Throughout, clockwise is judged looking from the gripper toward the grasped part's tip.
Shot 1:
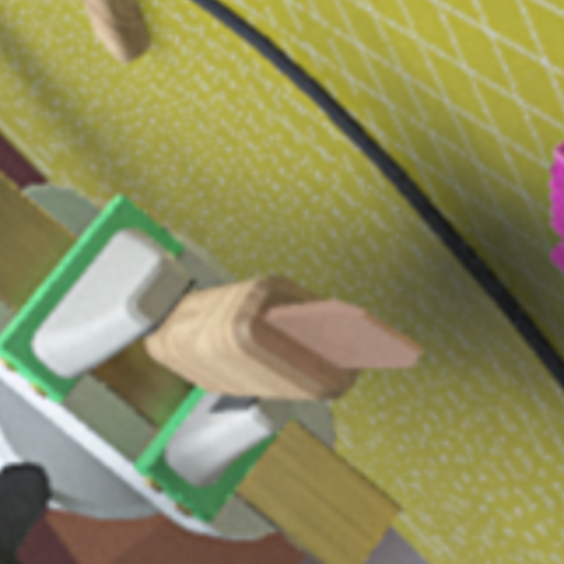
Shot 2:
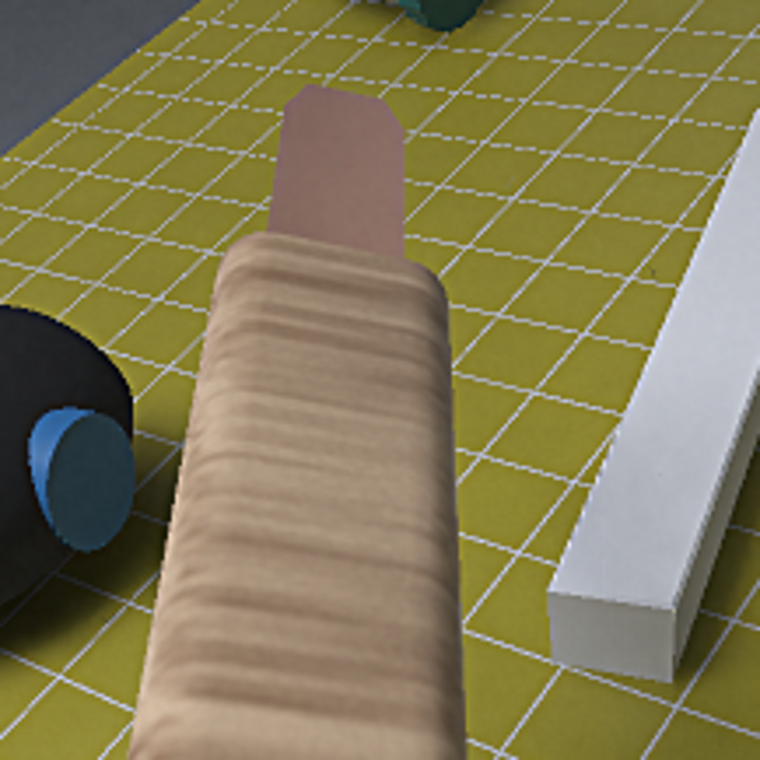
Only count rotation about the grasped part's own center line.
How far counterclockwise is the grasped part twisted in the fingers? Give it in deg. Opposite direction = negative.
-7
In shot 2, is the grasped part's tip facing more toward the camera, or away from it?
away
